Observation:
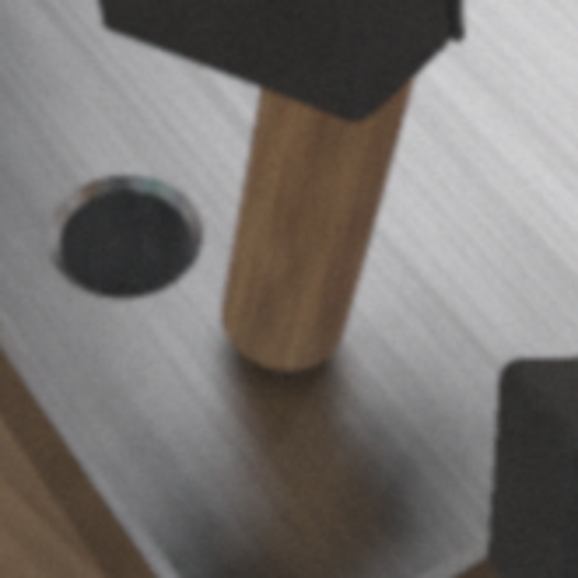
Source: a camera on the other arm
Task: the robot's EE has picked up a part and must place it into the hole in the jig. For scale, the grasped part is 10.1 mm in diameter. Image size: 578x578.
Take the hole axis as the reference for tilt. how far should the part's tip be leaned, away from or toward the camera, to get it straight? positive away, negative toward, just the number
+2°
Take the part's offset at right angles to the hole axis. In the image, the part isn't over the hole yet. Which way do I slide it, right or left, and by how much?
Left, 13 mm
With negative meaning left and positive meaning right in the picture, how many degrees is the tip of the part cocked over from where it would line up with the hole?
-6°
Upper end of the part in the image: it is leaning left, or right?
right
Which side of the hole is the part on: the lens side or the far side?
the lens side
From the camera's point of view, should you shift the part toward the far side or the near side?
The far side
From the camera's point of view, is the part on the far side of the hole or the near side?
The near side
